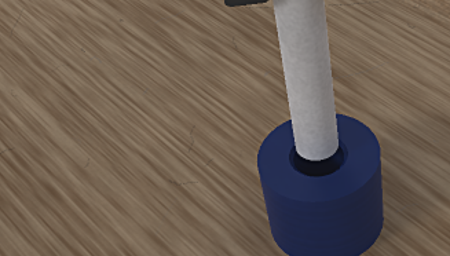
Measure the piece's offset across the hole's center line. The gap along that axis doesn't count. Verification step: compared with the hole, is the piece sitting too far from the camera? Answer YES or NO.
YES
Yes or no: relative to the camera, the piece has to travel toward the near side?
Yes
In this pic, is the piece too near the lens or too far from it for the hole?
Too far
